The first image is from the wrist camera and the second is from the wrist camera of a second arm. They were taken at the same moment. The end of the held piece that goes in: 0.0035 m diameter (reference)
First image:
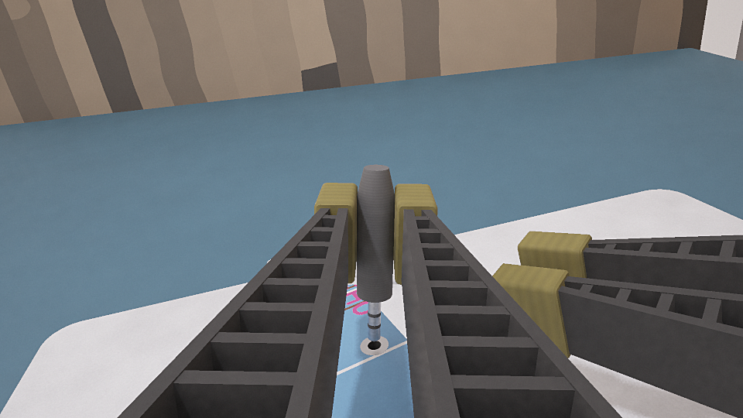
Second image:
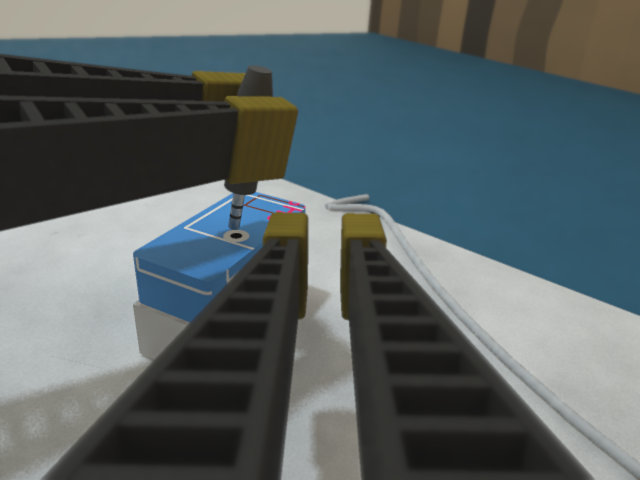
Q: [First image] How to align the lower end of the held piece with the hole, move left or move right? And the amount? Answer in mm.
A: 0.2 mm left

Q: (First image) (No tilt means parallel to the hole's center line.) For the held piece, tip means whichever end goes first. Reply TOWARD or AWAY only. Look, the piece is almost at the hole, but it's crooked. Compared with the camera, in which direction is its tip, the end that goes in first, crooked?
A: TOWARD

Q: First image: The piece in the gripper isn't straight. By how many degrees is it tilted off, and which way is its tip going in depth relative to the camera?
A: 5.3°, tip toward the camera
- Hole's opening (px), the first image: [374, 345]
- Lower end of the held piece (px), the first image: [373, 338]
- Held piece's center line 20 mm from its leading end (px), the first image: [374, 273]
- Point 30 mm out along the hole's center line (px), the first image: [359, 252]
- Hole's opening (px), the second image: [236, 235]
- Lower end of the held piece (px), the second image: [233, 228]
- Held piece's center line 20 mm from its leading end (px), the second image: [243, 168]
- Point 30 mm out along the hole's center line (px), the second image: [234, 141]
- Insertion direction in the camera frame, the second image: [-0.06, 0.87, 0.48]
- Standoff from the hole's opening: 3.1 mm
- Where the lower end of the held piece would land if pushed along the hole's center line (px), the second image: [233, 237]
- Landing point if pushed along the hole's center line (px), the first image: [375, 347]

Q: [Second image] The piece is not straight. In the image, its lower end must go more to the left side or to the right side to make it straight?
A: right

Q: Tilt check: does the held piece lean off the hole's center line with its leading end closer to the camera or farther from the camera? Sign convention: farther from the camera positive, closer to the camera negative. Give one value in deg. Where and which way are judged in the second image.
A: +3.9

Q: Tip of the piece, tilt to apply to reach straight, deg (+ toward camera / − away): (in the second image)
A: 3.9°

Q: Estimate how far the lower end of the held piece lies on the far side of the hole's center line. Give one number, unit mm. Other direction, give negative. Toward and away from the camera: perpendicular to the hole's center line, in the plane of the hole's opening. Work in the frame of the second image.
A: -0.7

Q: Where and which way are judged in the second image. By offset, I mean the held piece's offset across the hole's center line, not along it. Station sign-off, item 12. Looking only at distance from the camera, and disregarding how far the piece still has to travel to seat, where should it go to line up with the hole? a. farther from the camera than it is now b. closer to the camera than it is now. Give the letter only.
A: a
